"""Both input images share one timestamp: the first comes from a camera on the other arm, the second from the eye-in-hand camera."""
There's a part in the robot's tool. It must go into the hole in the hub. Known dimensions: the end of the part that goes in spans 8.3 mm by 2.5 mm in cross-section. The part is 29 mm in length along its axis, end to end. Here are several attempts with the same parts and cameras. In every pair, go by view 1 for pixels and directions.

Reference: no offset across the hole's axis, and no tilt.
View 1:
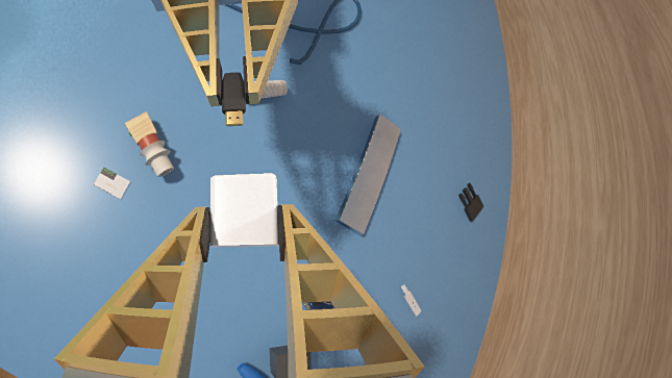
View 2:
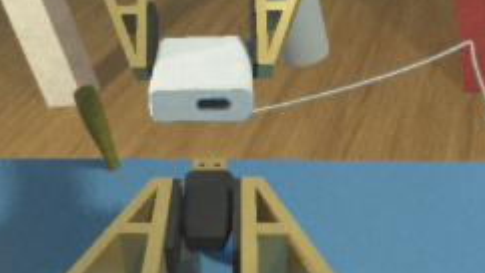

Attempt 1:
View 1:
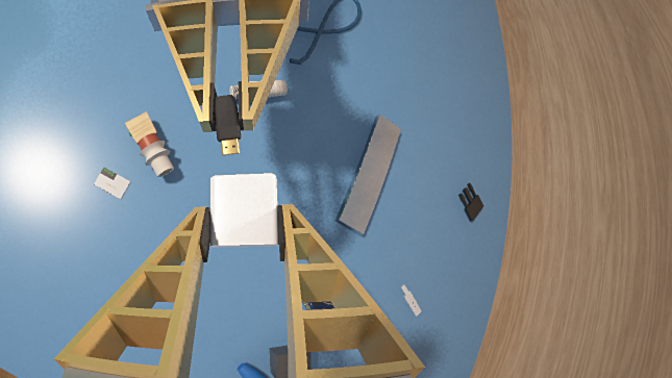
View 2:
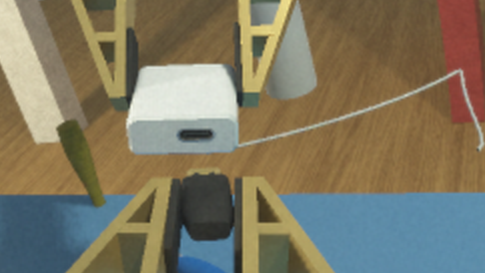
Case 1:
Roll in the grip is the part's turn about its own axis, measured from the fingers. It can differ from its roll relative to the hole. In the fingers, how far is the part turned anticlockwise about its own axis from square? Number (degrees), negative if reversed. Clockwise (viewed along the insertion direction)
+1

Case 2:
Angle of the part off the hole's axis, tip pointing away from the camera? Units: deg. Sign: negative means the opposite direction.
+10

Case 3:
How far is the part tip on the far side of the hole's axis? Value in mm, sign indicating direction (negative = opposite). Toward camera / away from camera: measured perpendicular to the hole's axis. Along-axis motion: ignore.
+3.3

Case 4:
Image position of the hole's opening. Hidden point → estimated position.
[235, 177]

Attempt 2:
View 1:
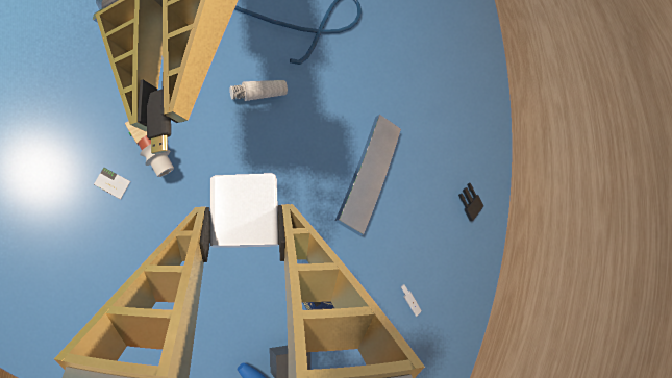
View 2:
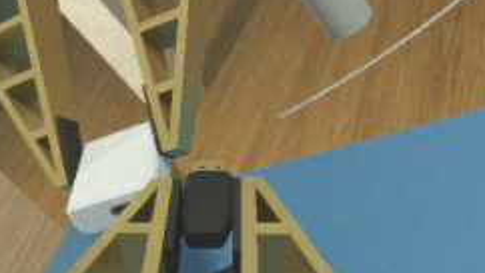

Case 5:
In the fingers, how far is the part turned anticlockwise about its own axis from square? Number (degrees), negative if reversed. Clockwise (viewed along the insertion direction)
0

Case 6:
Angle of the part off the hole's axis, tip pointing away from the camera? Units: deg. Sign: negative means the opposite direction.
+6

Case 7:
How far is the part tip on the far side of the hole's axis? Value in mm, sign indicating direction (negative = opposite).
-6.5

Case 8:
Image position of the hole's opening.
[235, 177]

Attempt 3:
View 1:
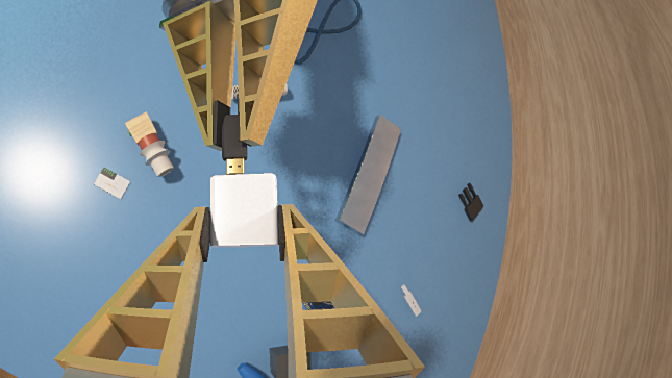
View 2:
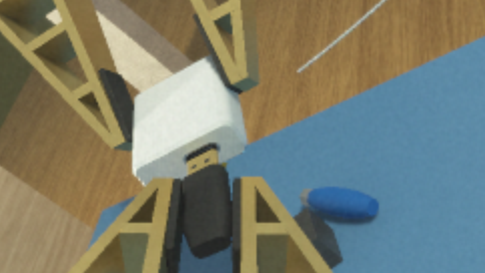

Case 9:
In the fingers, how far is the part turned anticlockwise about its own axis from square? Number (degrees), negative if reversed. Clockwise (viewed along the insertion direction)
+28

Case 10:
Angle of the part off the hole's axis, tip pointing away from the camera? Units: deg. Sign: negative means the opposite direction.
0

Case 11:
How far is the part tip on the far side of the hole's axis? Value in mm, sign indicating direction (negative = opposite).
-0.1

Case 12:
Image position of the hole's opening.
[235, 177]
